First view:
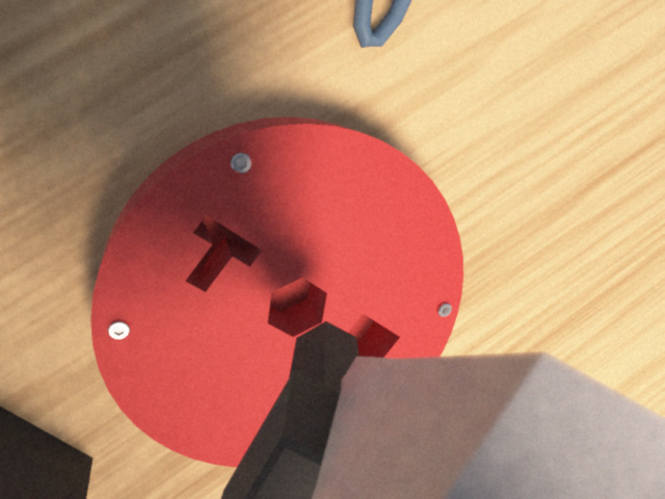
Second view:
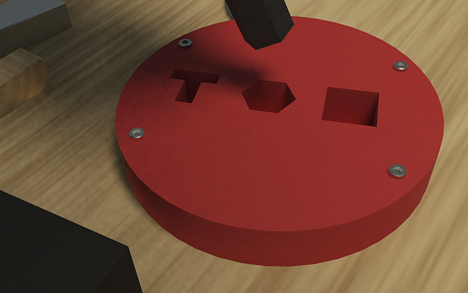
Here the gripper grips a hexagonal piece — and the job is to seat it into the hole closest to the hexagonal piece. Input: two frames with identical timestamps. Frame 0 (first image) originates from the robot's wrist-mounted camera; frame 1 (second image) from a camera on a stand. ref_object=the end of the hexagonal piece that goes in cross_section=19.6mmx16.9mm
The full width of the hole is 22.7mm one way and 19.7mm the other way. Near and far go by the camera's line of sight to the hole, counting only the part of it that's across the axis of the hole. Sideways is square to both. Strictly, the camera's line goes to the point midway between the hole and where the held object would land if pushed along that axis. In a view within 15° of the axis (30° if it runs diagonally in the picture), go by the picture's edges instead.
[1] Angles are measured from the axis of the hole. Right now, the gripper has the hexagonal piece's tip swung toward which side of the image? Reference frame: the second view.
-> Right
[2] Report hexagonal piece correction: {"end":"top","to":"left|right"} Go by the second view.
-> {"end":"top","to":"right"}
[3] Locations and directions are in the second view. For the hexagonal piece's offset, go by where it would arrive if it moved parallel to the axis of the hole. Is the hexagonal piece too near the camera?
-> No
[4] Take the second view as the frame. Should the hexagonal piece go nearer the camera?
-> Yes
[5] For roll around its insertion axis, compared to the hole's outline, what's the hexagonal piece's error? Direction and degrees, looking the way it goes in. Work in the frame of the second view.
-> Counterclockwise 8.9°
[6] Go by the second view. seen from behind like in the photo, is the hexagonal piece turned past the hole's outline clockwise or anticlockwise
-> anticlockwise
